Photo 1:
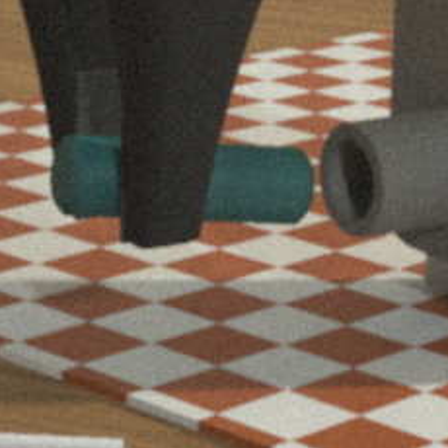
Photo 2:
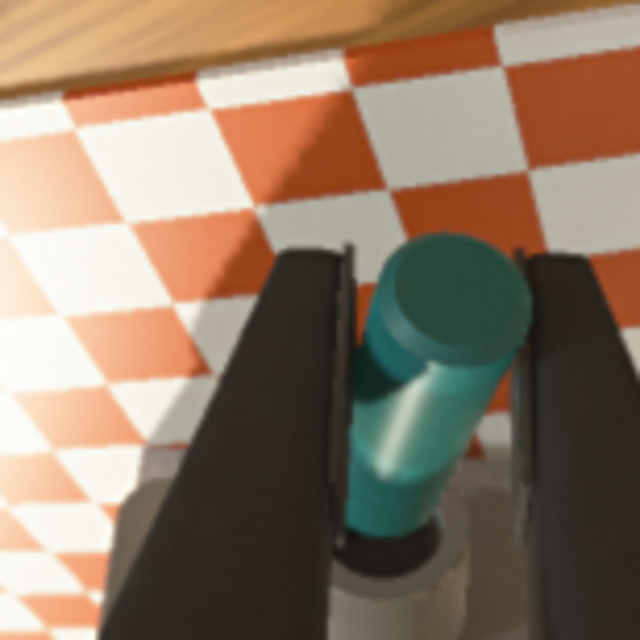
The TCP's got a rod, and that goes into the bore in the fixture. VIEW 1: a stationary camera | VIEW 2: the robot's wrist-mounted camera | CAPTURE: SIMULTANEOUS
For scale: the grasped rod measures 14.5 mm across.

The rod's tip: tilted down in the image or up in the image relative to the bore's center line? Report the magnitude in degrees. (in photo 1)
Down, 10°

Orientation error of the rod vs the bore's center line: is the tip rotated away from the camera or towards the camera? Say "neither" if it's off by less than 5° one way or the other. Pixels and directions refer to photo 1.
Towards

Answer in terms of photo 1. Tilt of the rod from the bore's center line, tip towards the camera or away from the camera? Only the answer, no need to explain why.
Towards
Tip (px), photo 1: (301, 186)
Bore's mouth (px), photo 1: (350, 180)
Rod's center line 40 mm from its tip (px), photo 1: (98, 176)
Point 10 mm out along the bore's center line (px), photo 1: (306, 187)
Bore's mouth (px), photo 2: (382, 525)
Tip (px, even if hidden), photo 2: (380, 484)
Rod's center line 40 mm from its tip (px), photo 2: (443, 327)
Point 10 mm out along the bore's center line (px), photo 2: (380, 487)
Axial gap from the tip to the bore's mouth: 11.2 mm
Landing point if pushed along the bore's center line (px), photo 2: (382, 527)
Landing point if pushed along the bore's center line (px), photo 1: (350, 178)

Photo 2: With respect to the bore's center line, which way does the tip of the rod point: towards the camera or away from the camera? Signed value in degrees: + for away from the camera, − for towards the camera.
8

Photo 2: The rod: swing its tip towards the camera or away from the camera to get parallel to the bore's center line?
Towards
